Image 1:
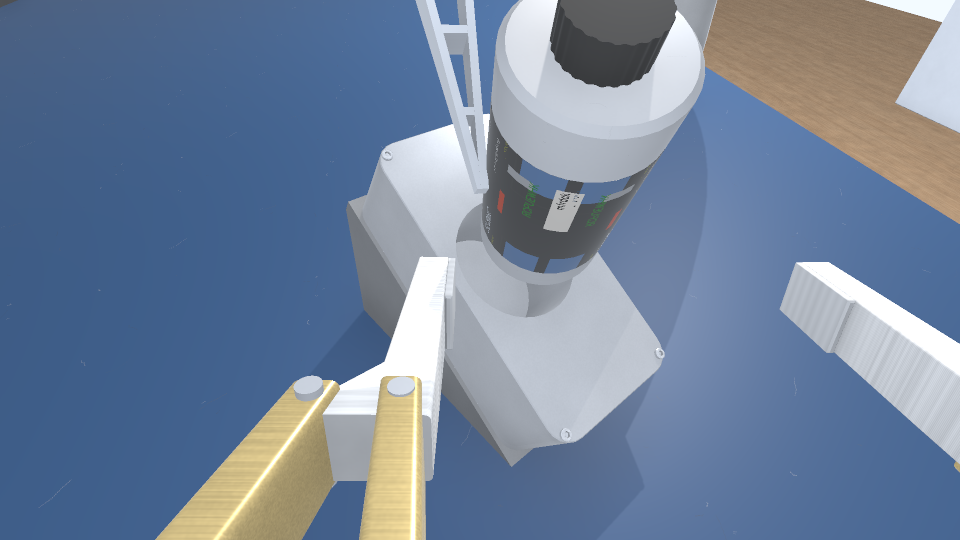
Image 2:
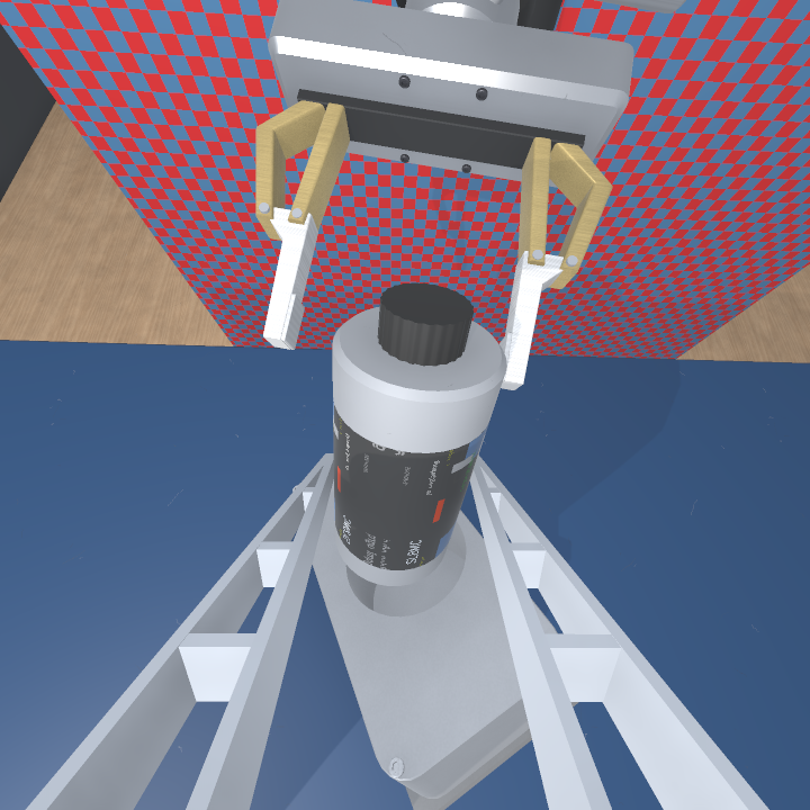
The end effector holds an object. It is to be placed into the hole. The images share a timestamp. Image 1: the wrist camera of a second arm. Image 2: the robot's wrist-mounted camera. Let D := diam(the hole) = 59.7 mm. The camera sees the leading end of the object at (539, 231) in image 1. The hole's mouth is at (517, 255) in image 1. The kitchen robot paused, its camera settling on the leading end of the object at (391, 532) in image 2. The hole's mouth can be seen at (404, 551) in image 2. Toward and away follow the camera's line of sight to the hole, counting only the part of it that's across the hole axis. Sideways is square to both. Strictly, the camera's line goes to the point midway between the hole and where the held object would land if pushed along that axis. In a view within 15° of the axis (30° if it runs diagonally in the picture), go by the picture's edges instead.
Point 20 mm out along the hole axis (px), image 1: (537, 236)
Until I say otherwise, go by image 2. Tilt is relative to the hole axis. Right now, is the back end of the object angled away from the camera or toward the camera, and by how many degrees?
Toward the camera, 8 degrees
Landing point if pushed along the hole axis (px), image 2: (403, 556)
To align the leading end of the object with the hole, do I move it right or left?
Right
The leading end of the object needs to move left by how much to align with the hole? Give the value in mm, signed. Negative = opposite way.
-1.6
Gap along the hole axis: 21.0 mm
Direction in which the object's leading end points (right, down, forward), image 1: [-0.04, 0.37, 0.93]
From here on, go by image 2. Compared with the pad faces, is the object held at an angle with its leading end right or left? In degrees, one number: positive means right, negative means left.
-6
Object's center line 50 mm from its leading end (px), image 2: (403, 457)
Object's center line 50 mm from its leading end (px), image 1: (562, 164)
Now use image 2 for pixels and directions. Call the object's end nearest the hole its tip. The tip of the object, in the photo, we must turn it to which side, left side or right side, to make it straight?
right
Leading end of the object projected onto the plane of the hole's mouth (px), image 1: (517, 251)
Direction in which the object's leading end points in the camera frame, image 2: [-0.11, 0.76, 0.64]
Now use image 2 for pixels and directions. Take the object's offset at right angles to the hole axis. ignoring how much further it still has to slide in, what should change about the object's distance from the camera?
make it farther
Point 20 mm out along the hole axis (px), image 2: (394, 529)
